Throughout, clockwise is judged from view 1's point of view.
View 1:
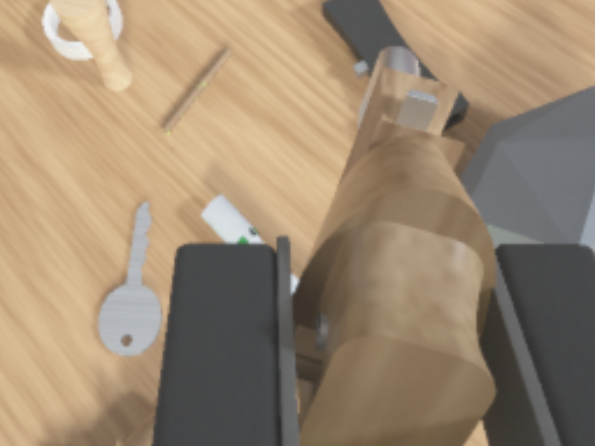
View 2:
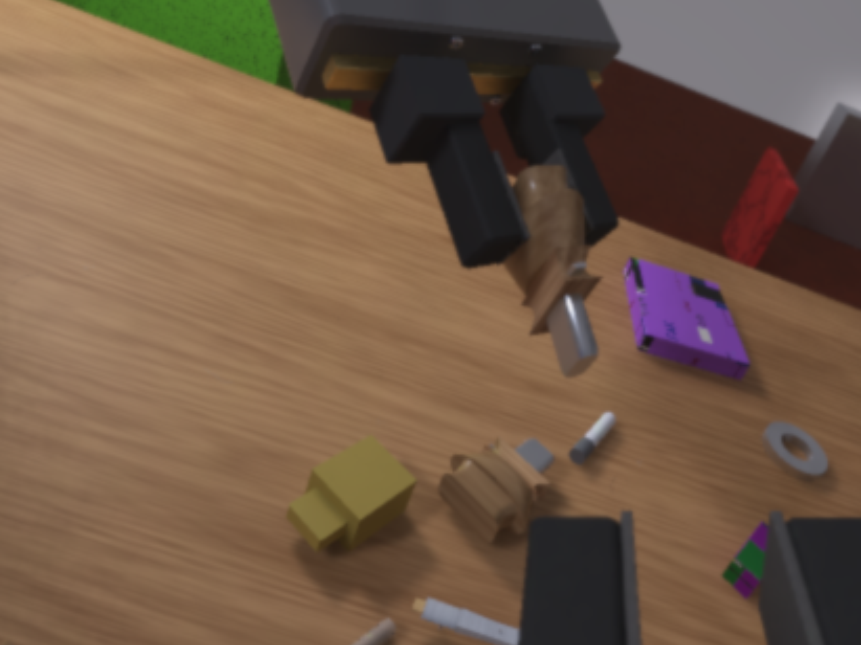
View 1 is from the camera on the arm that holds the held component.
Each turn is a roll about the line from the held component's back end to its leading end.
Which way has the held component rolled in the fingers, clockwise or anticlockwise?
clockwise
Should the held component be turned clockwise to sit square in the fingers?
no
